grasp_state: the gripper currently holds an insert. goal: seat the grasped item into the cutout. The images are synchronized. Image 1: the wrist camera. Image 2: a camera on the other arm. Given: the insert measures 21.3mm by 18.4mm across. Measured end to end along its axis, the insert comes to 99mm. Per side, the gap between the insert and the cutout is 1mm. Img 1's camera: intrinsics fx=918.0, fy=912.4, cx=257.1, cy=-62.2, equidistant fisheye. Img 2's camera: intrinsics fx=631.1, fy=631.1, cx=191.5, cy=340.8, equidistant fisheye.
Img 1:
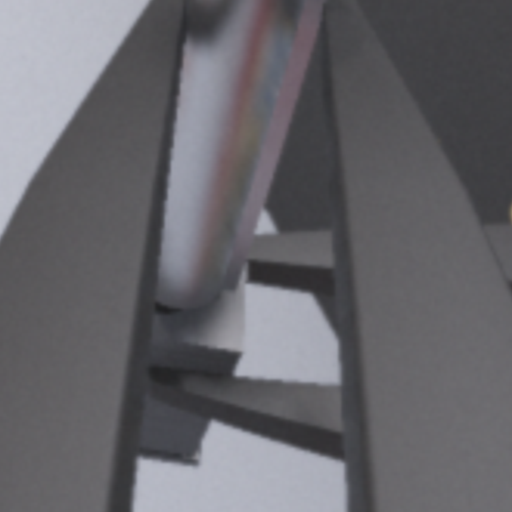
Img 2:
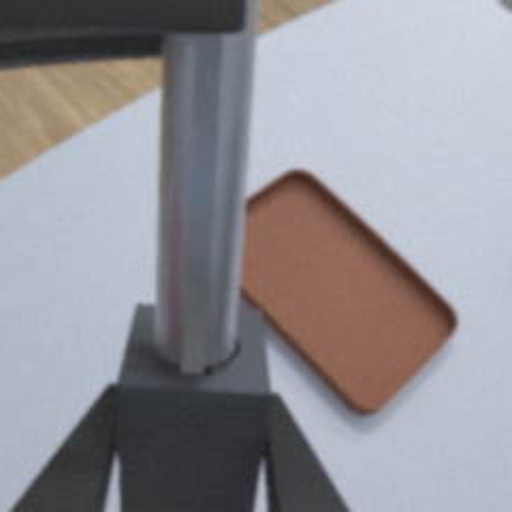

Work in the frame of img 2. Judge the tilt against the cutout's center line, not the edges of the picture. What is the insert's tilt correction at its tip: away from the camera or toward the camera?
The tip needs 3° away from the camera.
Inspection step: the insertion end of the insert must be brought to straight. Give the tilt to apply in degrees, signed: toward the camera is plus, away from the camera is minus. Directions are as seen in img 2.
-3°
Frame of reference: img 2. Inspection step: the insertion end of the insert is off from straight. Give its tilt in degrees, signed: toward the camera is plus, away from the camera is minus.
3°
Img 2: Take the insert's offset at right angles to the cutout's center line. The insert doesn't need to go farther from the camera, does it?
Yes, it does.
